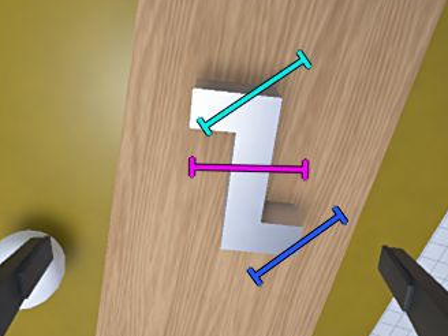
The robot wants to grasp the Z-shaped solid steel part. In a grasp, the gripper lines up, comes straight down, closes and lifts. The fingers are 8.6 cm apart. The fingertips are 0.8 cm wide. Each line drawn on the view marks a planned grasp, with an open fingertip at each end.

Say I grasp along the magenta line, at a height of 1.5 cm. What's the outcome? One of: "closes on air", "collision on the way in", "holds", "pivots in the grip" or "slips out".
holds
